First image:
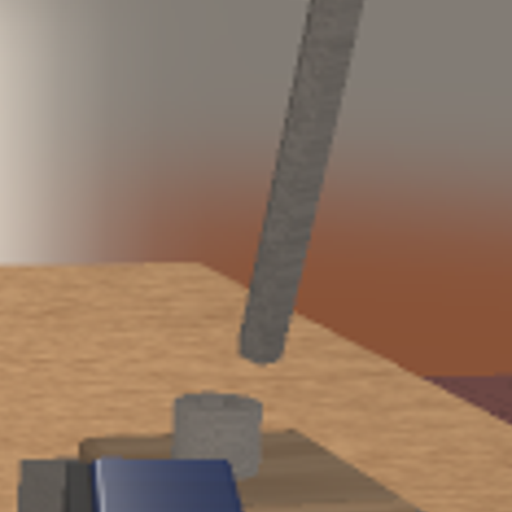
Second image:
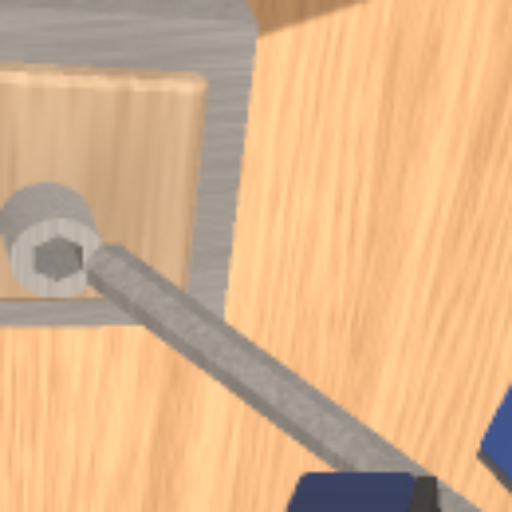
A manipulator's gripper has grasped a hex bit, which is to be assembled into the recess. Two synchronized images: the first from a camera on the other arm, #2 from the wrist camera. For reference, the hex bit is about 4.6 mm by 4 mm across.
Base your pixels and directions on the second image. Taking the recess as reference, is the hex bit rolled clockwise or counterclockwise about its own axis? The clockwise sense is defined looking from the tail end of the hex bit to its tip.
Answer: Counterclockwise
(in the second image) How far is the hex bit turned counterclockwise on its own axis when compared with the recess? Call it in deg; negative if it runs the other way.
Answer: +15
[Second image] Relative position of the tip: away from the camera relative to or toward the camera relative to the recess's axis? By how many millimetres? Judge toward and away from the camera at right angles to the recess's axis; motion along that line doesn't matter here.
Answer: Toward, 1.8 mm
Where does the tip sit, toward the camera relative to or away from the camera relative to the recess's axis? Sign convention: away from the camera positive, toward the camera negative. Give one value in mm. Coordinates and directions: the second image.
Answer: -1.8
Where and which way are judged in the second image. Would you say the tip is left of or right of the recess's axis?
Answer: Right
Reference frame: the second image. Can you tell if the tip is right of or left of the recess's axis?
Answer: Right
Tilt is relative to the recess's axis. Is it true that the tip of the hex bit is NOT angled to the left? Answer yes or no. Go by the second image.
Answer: no
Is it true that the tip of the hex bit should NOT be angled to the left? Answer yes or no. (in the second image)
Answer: yes
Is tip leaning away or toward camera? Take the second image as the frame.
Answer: toward
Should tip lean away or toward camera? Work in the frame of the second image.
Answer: away
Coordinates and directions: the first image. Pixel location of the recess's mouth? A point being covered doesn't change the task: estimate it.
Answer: [218, 402]
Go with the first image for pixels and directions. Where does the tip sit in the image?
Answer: [259, 352]
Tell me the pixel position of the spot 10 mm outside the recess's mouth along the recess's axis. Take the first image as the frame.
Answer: [222, 297]
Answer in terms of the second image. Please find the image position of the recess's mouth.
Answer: [58, 258]
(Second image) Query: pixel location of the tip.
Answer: [101, 262]
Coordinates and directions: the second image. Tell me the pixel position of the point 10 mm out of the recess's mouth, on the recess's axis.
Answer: [78, 319]
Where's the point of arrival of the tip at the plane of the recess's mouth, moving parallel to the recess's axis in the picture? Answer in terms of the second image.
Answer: [90, 231]
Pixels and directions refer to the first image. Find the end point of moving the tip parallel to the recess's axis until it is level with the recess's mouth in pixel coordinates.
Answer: [256, 407]
